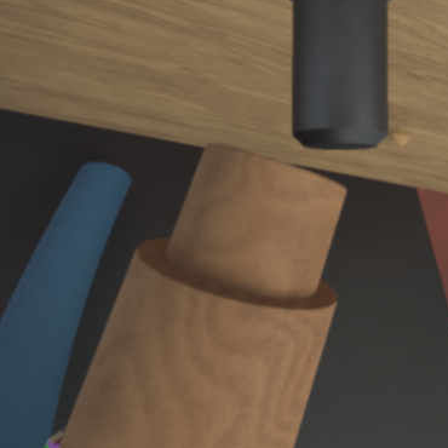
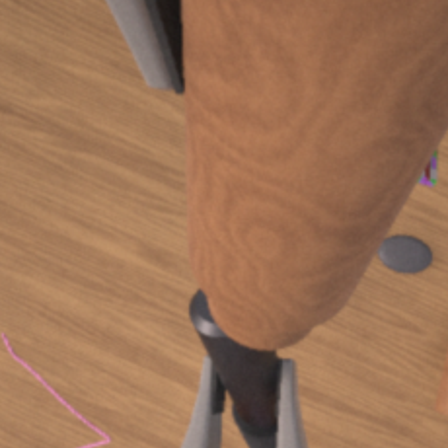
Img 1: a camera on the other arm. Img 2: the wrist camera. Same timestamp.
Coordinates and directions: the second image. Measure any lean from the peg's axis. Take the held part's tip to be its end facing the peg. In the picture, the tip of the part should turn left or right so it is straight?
right

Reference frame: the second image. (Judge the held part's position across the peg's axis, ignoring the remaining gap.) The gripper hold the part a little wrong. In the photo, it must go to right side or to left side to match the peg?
Left side

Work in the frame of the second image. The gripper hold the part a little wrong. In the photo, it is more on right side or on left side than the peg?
Right side

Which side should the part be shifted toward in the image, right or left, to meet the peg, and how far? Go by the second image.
Left, 8.6 mm

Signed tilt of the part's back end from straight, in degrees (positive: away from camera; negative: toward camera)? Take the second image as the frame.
-13°

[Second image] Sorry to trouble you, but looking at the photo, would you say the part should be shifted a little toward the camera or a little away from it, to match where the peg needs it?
away

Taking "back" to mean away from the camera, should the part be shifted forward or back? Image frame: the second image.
back
